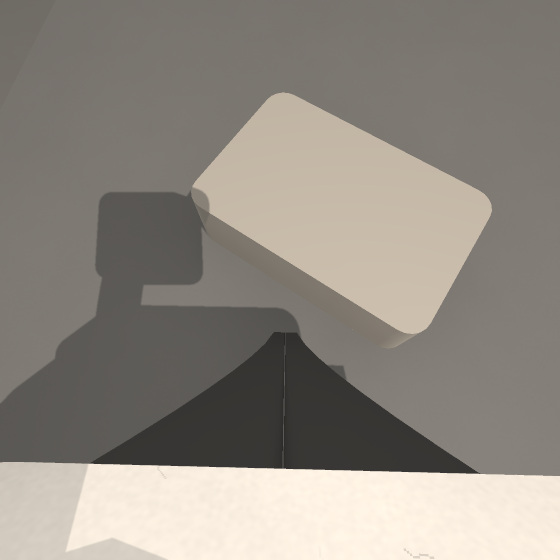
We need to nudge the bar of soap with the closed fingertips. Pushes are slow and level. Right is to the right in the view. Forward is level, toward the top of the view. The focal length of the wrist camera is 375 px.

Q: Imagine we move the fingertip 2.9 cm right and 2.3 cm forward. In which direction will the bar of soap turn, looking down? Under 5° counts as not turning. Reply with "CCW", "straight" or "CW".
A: CCW

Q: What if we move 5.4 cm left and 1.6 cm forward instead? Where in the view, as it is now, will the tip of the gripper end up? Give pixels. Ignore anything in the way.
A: (118, 287)

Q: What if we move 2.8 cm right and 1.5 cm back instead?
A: (379, 386)
